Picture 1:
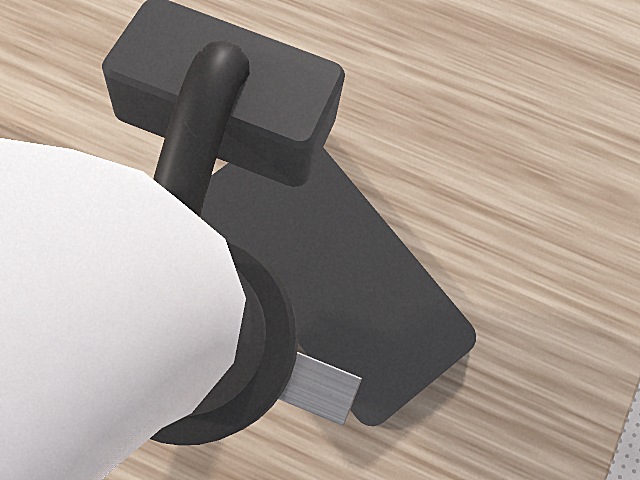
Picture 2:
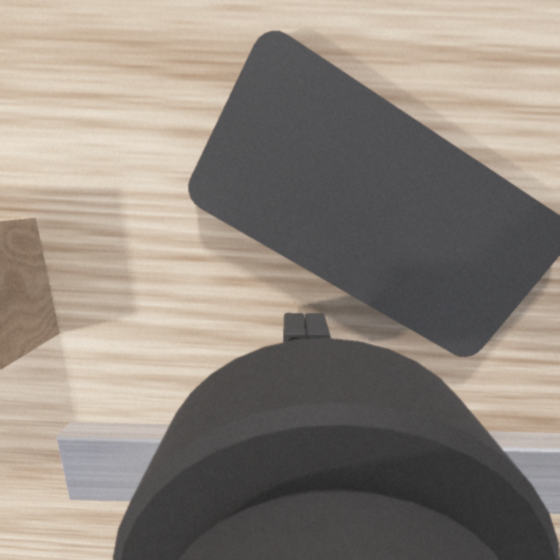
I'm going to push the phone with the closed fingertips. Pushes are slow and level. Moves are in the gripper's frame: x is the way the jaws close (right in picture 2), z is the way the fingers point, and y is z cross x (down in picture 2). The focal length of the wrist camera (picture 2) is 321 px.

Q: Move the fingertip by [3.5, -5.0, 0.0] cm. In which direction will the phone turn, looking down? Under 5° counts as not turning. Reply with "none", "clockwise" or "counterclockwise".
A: counterclockwise
